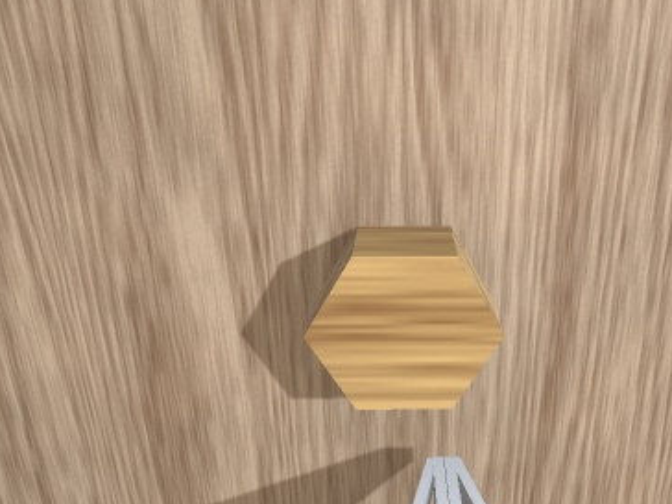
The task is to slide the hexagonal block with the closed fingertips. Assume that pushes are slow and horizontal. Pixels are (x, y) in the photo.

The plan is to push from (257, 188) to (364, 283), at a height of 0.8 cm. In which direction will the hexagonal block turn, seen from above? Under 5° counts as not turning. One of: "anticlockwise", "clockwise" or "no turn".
no turn
